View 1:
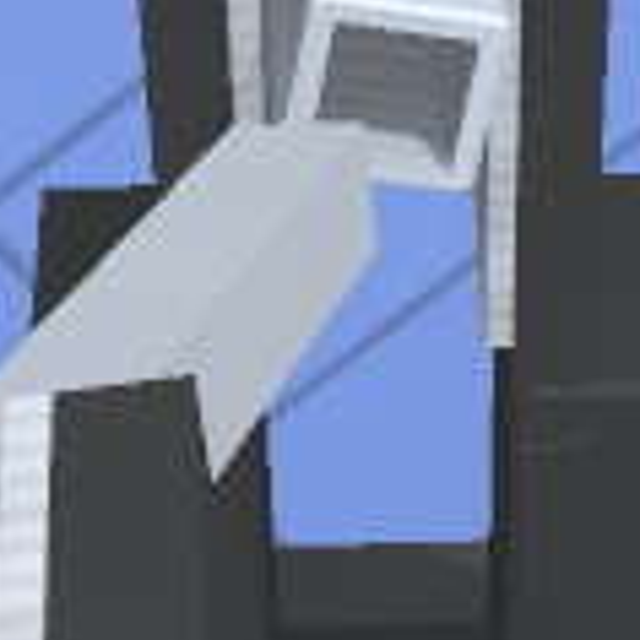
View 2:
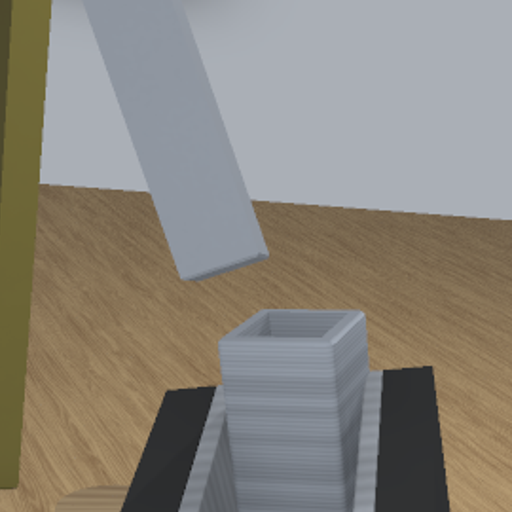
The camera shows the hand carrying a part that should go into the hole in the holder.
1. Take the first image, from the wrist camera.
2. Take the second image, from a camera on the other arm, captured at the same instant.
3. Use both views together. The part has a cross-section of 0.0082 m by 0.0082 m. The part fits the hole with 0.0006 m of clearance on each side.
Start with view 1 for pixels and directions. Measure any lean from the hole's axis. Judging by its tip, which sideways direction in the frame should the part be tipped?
Left
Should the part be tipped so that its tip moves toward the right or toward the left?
Its tip should move toward the left.
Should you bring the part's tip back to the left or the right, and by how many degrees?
The left, 15°
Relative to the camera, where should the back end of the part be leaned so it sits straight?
Away from the camera
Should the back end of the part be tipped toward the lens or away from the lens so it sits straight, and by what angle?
Away from the lens, 15°
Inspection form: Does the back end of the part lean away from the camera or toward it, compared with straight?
The back end leans 15° toward the camera.
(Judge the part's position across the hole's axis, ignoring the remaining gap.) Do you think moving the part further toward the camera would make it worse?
No
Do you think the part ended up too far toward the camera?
No
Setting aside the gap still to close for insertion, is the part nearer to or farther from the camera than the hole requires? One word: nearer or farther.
farther
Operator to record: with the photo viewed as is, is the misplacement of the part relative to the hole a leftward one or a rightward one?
Leftward
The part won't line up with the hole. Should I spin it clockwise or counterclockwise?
Spin it 17° clockwise.
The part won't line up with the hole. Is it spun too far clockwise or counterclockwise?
It's spun 17° too far counterclockwise.
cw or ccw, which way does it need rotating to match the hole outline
cw
